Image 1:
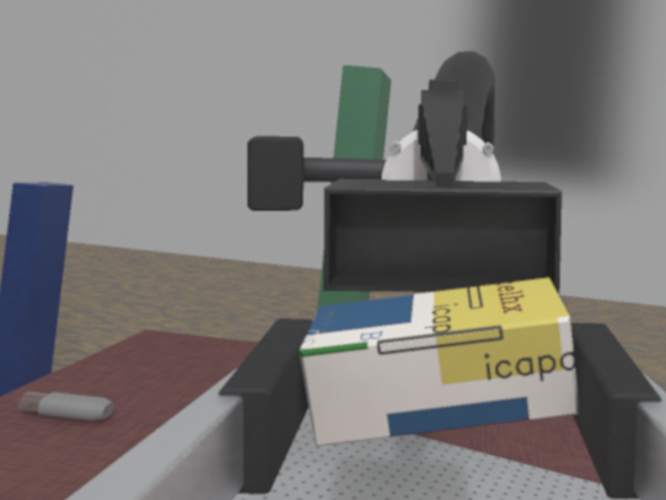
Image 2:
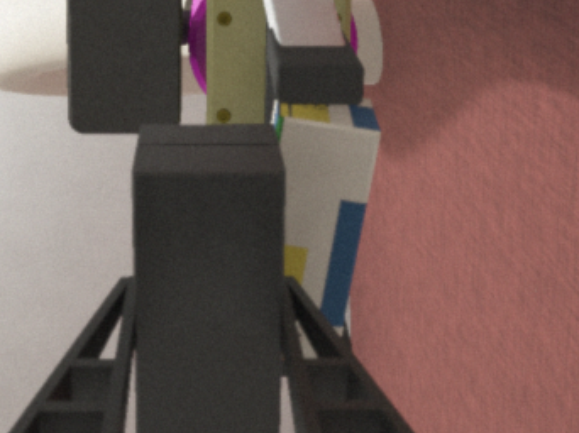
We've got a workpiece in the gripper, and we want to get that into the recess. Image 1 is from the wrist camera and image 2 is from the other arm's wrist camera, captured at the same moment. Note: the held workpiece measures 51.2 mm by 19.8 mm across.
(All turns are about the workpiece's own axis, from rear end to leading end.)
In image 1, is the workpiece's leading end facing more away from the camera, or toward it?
away
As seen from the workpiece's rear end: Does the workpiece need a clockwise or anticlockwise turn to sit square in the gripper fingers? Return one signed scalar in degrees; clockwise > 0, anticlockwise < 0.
8
